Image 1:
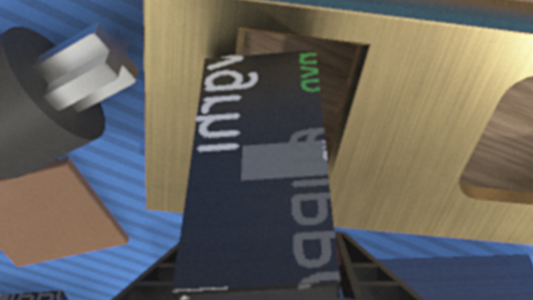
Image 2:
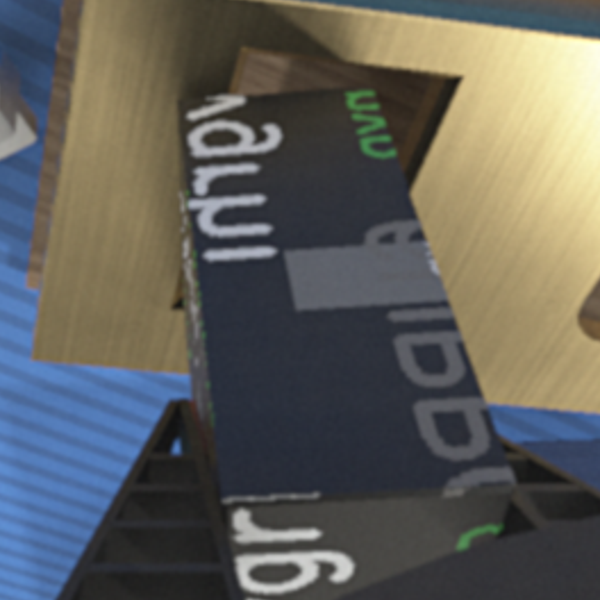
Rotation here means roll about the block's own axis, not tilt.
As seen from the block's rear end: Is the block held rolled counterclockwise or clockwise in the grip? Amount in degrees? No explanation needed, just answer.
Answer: 5° counterclockwise
